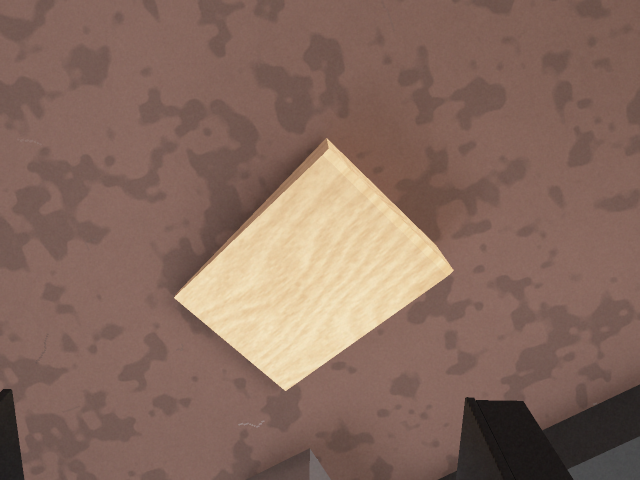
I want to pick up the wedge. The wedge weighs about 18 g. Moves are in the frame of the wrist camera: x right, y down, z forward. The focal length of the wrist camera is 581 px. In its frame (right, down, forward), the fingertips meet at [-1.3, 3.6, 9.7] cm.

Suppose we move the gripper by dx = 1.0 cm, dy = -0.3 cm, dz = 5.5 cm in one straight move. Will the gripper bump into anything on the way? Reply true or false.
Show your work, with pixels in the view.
Path of the gripper's tip: [241, 452] to [309, 365]
Height above the table: 6.8 cm to 1.4 cm
Nothing is in the way.
Answer: false

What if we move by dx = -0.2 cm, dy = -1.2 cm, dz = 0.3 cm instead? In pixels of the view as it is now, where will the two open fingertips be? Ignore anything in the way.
[17, 372] and [439, 380]

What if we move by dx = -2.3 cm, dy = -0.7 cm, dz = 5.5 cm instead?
[39, 345] and [319, 351]

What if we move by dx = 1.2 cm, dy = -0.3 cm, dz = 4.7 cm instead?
[165, 367] and [459, 372]

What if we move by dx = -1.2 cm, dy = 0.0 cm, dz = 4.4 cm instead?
[67, 383] and [367, 388]
